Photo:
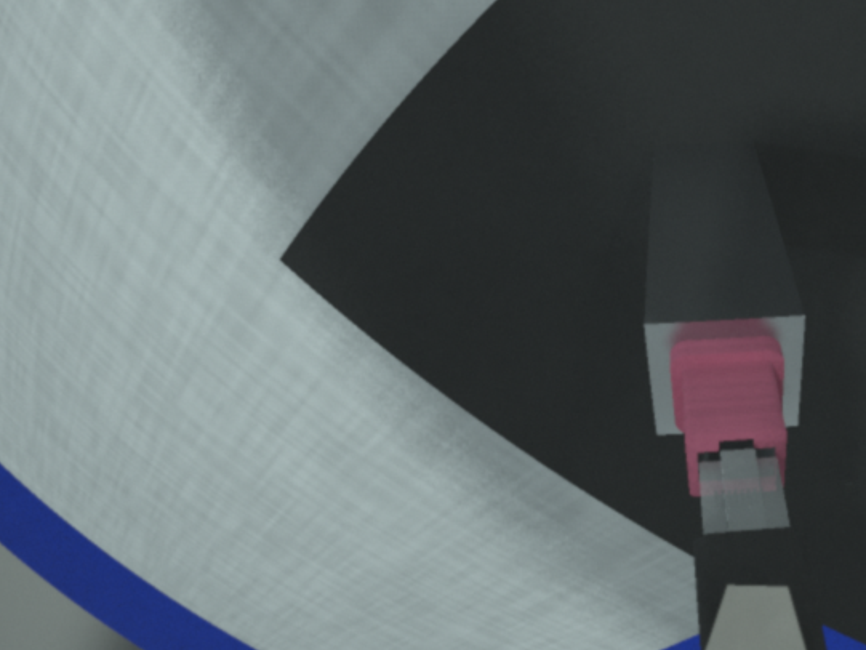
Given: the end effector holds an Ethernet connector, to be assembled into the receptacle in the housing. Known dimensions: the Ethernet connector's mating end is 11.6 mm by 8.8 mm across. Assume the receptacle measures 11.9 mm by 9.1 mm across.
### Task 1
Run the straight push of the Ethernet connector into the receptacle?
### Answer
Yes. It's lined up and straight, so guide it straight in.
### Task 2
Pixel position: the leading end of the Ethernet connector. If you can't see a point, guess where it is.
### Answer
(737, 473)
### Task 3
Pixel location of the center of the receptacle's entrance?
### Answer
(736, 464)
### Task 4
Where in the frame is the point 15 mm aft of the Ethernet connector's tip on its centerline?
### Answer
(748, 554)
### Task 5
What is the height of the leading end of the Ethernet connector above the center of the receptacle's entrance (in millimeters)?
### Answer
1.8 mm
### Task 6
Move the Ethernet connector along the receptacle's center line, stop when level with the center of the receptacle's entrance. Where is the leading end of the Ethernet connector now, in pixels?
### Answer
(736, 464)
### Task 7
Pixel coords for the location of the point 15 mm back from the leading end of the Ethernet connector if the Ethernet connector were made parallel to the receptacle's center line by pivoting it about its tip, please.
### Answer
(748, 554)
